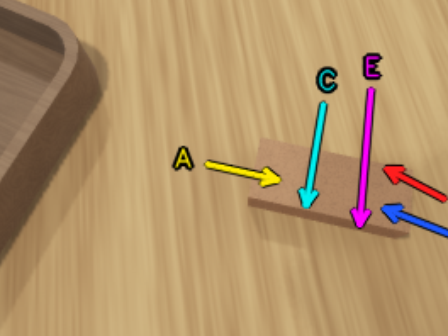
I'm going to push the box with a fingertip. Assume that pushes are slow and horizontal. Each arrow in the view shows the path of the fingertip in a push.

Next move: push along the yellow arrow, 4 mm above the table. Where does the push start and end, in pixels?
From [207, 164] to [277, 179]

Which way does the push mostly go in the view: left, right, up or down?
right

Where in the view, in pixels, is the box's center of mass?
[328, 188]

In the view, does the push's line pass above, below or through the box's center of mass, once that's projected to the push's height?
Through it

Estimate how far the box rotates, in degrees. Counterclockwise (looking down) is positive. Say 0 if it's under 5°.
0
